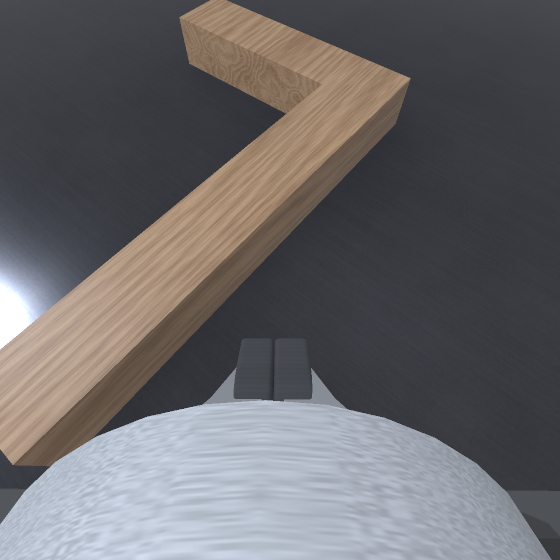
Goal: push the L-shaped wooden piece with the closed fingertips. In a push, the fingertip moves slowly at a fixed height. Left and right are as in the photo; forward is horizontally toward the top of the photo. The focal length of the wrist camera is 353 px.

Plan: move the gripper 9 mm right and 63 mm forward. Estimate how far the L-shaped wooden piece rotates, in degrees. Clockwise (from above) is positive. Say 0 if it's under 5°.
0

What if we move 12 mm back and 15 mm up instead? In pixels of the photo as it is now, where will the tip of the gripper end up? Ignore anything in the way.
(273, 394)

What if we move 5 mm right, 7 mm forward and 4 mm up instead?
(292, 326)

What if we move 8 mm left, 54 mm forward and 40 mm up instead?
(240, 78)

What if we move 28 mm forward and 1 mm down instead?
(275, 267)

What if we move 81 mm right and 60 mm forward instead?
(515, 186)
